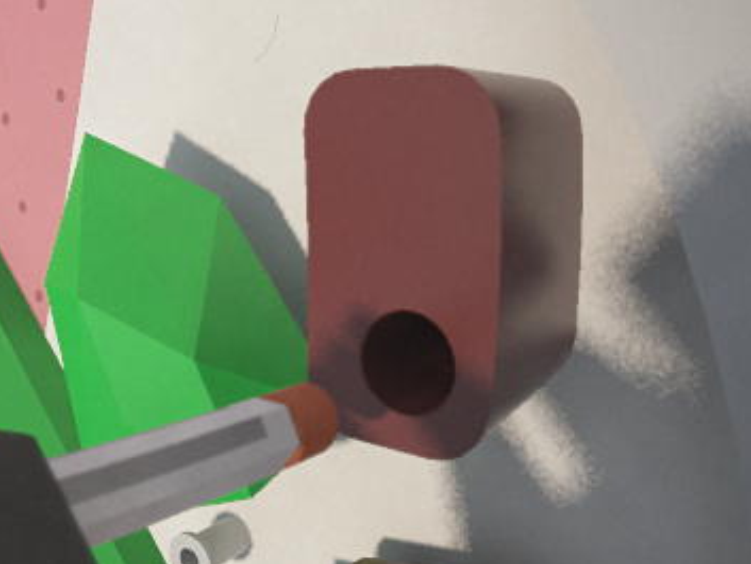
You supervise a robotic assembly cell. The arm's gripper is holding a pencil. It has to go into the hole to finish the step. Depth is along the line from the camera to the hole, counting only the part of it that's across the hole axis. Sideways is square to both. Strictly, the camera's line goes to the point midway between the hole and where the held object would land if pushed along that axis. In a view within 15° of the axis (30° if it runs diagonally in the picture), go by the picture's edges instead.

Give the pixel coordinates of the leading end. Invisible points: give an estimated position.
(311,417)
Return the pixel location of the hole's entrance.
(406,364)
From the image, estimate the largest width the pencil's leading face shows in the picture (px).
57
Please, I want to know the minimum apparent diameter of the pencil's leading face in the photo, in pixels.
46
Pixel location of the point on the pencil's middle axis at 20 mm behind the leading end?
(213,454)
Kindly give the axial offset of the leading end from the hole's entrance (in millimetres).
16.7
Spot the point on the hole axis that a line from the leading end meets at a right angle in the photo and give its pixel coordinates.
(346,397)
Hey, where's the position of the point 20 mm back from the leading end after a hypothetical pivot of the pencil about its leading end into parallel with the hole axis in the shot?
(212,468)
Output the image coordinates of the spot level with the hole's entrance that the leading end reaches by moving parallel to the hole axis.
(374,384)
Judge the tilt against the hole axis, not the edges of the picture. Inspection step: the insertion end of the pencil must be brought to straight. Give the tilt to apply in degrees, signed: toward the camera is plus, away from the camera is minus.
3°
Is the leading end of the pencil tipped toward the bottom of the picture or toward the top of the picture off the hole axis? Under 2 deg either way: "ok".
down
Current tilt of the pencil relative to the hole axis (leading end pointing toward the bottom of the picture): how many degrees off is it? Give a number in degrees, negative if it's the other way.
+4
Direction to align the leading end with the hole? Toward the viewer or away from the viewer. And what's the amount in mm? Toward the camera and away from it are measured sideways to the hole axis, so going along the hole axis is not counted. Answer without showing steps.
6.5 mm toward
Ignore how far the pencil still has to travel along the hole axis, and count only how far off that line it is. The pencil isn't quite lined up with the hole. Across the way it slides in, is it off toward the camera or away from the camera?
away
